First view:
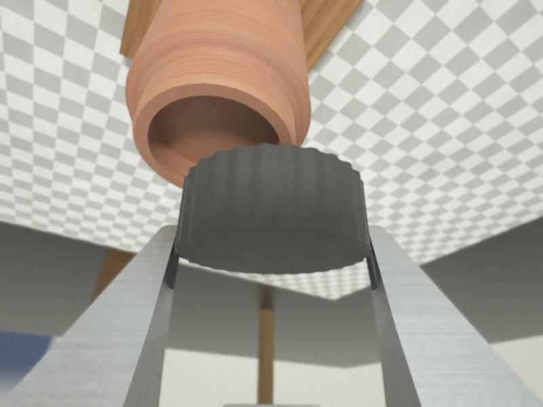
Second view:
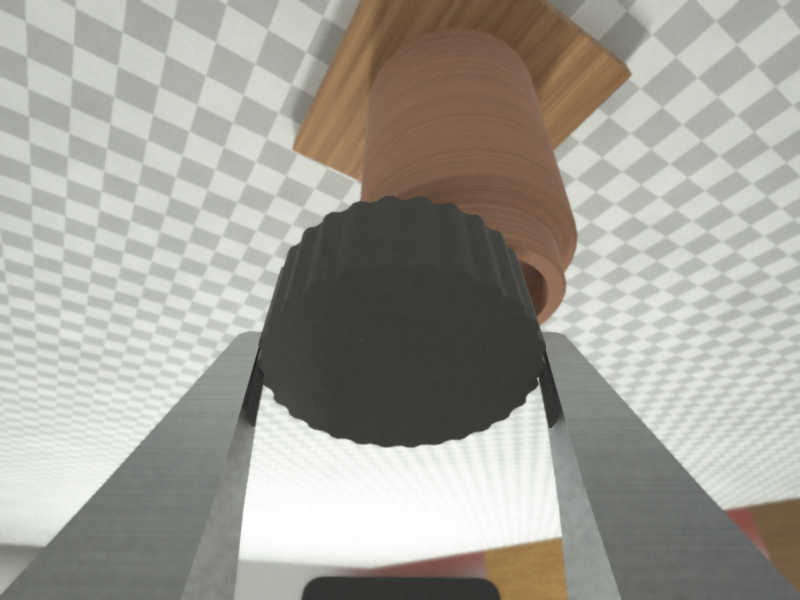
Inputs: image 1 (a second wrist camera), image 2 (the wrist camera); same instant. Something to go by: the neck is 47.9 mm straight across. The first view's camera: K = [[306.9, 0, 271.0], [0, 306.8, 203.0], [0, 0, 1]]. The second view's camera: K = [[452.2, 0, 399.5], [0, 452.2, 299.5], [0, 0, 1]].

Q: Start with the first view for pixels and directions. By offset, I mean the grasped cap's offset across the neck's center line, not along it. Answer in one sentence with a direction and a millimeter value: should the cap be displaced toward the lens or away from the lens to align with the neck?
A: It should be displaced 8.5 mm toward the lens.
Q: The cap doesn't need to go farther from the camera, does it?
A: No, it doesn't.
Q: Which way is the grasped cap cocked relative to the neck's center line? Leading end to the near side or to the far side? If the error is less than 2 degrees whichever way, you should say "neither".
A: Near side
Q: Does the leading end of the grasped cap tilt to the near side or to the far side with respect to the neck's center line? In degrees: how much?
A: Near side, 12 degrees
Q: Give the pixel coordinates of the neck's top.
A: [216, 152]
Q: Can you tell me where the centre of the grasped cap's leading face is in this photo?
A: [273, 193]
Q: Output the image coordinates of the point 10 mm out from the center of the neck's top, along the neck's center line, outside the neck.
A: [212, 177]
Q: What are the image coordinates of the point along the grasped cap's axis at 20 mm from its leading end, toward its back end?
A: [272, 256]
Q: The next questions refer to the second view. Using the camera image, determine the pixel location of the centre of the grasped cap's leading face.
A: [401, 303]
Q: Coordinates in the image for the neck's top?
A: [468, 304]
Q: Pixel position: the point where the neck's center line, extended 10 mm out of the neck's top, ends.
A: [472, 338]
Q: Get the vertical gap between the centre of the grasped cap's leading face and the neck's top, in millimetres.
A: 7.3 mm
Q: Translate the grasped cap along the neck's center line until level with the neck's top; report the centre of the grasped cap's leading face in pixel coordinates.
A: [401, 277]
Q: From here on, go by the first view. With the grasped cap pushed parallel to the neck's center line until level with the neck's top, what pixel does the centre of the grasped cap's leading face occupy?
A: [273, 175]
